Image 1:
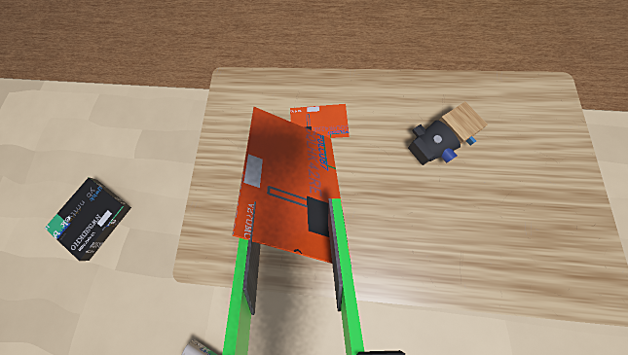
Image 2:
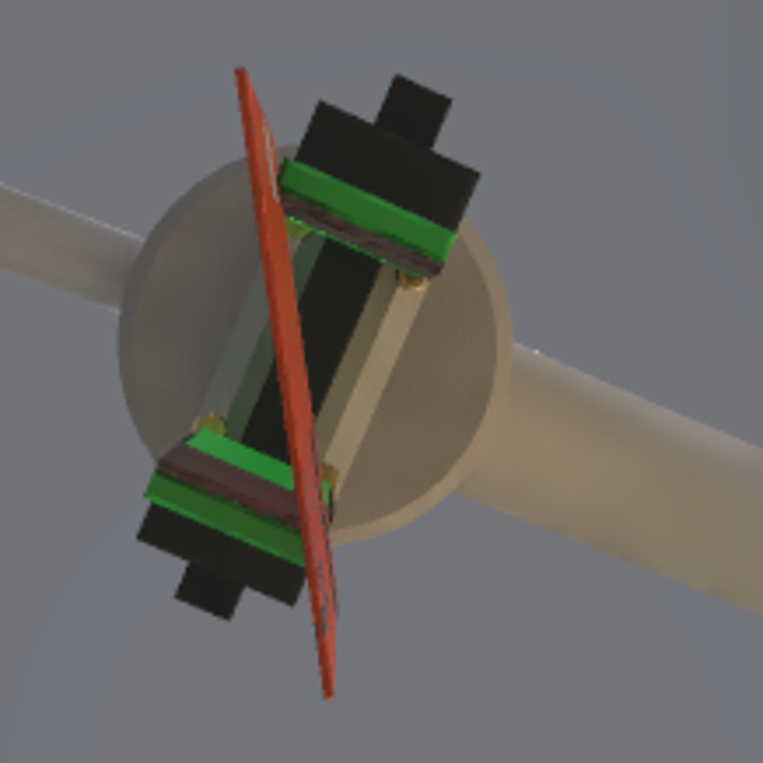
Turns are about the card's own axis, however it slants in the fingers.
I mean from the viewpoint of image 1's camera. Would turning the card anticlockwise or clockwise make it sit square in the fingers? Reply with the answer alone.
Anticlockwise
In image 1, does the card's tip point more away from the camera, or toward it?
Away
